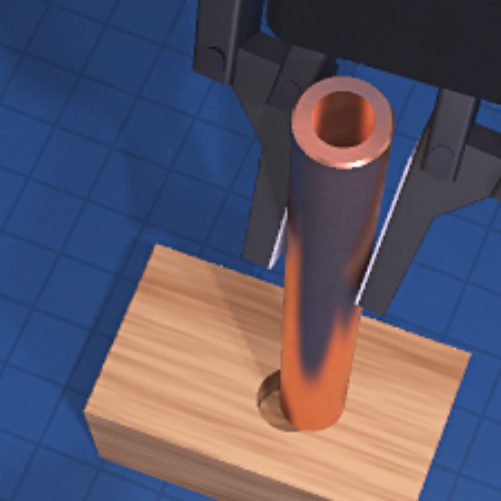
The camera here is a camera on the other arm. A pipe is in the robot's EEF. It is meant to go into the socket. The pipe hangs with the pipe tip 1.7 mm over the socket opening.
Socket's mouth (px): (290, 399)
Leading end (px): (312, 400)
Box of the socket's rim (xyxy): [256, 368, 324, 432]
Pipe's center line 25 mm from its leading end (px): (317, 353)
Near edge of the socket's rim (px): (288, 431)
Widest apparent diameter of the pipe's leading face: 66 px
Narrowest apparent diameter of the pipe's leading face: 62 px
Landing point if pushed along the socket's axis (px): (311, 403)
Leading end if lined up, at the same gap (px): (291, 397)
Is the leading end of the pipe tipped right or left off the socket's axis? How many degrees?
0 degrees
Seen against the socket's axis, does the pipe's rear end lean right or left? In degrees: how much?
0 degrees
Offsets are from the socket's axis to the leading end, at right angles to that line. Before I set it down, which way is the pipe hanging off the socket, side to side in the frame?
Right
